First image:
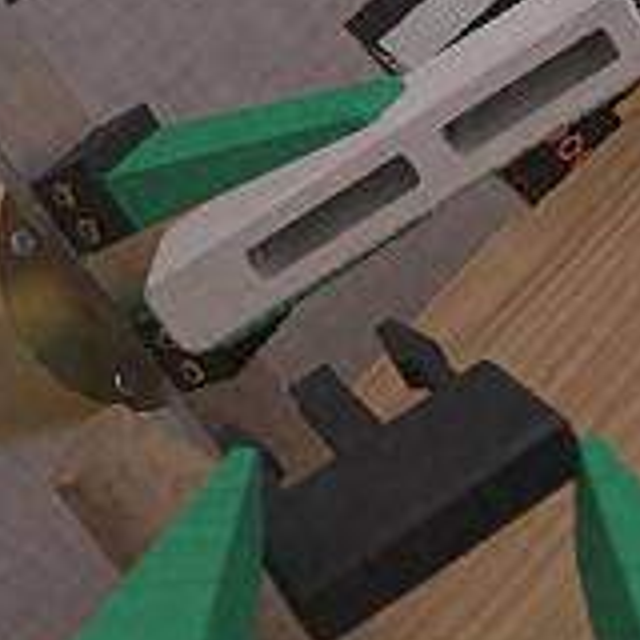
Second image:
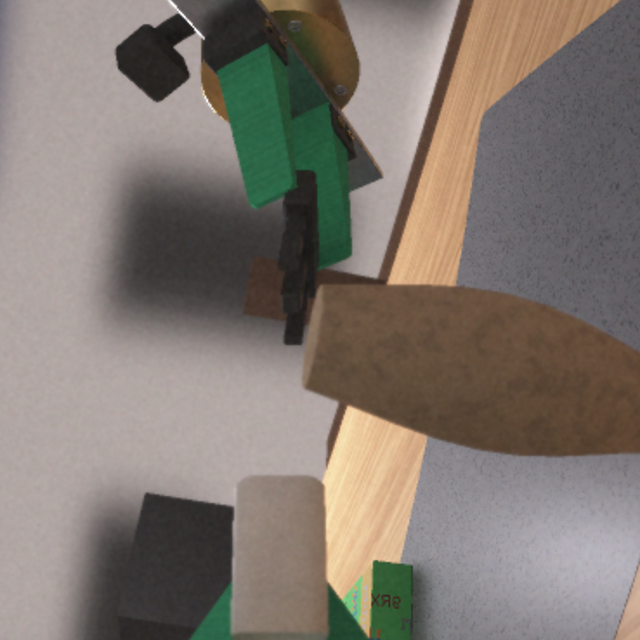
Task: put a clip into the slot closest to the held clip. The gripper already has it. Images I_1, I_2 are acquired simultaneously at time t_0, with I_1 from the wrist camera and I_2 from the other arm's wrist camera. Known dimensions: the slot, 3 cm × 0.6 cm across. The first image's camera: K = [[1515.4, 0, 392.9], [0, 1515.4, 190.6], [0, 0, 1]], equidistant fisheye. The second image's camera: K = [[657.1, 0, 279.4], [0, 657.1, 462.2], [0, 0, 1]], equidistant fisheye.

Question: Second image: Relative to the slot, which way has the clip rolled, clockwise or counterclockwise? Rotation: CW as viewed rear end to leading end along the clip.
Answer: Clockwise
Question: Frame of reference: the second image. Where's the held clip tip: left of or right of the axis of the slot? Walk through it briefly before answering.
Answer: Leading end at [290, 304], slot at [278, 530]
Gap along the axis ≈ 55.5 mm
Pushed straight in, it lands at [292, 523]
Its miss has a component of 13.6 px right
Scale that way ≈ 4.76 px/mm
Offset = 13.6 / 4.76 = 2.9 mm
Answer: Right
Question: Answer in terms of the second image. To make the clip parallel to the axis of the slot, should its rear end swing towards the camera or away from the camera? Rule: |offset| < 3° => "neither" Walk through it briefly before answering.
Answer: Leading end at [290, 304]
30 mm back along its center line: [301, 241]
If it were straight, that would be at [289, 217]
The difference has a component of 20.5 px away from the camera
At about 2.45 px/mm, that's 20.5 / 2.45 = 8.4 mm
Its rear end leans asin(8.4 / 30) = 16° that way, so its leading end points towards the camera
Answer: Towards
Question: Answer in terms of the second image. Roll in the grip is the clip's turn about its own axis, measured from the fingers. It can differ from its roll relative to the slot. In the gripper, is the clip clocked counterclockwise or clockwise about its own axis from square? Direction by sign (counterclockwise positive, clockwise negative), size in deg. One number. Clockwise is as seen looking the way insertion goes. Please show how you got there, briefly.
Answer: Across its leading end, its midline runs from [280, 304] to [300, 305]
Square in the fingers, that would run from [282, 308] to [298, 301]
So it's rolled about 27° counterclockwise
Answer: 27
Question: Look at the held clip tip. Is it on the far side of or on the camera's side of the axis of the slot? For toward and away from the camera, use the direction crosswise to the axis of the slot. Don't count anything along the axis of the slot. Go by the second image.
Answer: Camera's side
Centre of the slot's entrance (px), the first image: [332, 218]
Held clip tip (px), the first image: [313, 389]
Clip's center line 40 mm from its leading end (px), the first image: [430, 519]
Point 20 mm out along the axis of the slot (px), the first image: [332, 258]
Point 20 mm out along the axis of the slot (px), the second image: [278, 445]
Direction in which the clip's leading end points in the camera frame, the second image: [-0.11, 0.77, -0.63]
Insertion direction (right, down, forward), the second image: [0.00, 0.92, -0.39]
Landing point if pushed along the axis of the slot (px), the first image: [316, 248]
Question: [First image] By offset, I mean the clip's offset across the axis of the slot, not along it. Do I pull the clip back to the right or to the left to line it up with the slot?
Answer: right
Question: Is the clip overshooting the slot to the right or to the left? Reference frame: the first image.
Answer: left
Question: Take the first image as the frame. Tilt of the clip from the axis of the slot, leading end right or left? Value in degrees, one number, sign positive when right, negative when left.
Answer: -17
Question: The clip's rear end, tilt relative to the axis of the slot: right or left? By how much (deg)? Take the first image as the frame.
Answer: Right, 17°
